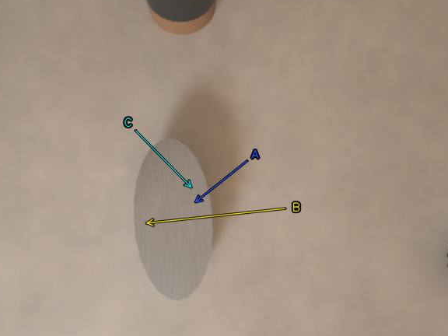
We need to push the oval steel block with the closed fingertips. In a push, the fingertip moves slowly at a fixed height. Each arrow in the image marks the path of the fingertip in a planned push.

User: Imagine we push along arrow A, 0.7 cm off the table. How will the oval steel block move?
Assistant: It slides along with almost no turn.

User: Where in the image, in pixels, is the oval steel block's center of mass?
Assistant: (174, 215)

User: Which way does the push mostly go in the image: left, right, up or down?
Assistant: left

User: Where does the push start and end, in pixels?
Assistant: From (247, 160) to (195, 201)
